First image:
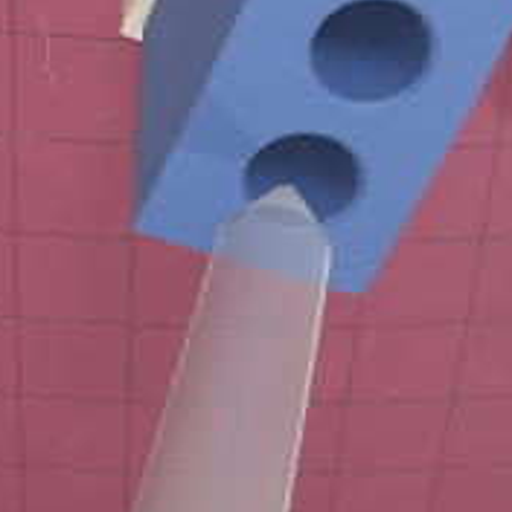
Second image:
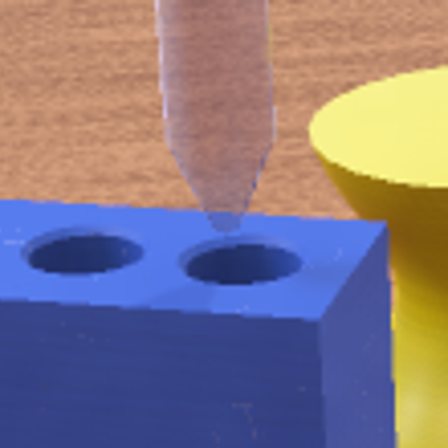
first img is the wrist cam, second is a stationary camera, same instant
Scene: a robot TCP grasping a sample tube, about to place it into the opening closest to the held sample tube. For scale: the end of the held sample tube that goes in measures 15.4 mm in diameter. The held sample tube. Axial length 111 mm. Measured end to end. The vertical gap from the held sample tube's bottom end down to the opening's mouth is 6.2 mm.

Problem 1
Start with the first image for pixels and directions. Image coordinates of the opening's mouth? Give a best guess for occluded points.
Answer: [301, 185]

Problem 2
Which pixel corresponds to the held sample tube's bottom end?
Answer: [285, 195]

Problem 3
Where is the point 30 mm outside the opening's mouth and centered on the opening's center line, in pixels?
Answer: [321, 309]

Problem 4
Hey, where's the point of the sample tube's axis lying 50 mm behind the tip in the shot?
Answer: [231, 430]

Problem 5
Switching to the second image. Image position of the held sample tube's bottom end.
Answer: [225, 226]

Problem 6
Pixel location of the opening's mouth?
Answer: [243, 259]

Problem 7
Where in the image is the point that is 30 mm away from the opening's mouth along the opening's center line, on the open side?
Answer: [229, 47]

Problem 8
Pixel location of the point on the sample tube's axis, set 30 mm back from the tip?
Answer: [213, 26]

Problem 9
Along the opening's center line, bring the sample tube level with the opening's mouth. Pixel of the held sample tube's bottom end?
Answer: [228, 268]

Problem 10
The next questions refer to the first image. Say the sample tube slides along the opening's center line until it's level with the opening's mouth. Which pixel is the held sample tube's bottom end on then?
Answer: [282, 172]

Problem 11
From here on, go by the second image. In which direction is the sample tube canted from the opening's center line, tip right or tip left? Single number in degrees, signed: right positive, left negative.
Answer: 0

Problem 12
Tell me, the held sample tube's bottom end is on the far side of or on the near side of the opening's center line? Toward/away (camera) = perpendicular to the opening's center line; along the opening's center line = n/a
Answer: near side

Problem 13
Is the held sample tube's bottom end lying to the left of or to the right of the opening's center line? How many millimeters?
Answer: left, 2.2 mm

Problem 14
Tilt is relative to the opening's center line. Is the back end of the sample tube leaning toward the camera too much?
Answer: Yes

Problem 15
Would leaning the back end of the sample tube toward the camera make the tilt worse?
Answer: Yes

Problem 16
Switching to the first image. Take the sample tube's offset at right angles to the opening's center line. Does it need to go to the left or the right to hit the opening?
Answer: right

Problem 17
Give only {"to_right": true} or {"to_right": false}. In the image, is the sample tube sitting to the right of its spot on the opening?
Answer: {"to_right": false}
